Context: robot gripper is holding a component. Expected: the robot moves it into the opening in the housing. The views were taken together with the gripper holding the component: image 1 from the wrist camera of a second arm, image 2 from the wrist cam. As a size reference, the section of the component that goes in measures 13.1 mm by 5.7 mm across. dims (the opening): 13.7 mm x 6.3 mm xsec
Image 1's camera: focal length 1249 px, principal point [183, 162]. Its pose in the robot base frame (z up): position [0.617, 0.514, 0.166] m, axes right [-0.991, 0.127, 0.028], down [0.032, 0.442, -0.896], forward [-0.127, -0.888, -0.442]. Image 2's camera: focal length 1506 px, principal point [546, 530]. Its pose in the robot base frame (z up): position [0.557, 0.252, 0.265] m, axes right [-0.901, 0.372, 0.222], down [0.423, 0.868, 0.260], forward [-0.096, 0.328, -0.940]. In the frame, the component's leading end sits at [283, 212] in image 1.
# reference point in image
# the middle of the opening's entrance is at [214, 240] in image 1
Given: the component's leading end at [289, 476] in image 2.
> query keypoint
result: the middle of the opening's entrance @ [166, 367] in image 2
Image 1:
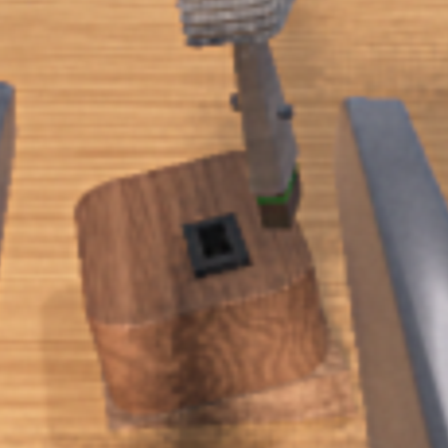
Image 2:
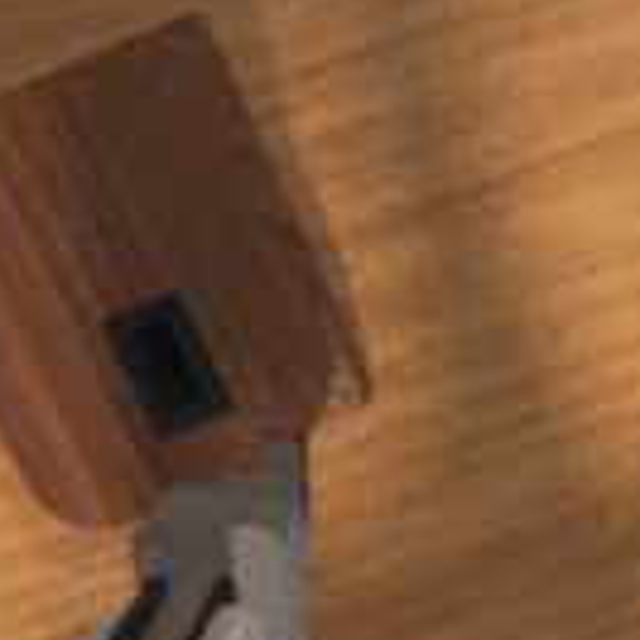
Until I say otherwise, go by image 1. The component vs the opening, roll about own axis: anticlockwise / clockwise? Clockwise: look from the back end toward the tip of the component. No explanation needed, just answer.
clockwise

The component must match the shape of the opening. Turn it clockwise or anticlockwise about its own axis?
anticlockwise

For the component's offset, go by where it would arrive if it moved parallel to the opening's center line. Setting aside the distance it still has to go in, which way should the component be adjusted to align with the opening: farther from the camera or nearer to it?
Farther

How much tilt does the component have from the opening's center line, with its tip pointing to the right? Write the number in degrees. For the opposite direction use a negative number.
0
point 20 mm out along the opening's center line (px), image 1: [195, 160]
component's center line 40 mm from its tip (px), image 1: [246, 27]
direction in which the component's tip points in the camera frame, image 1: [0.21, 0.86, 0.46]
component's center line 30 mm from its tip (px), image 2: [252, 552]
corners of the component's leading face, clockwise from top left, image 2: [268, 435], [306, 435], [310, 516], [273, 516]
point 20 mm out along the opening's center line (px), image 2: [133, 403]
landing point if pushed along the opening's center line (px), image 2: [303, 447]
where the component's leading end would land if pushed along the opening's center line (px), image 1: [295, 270]
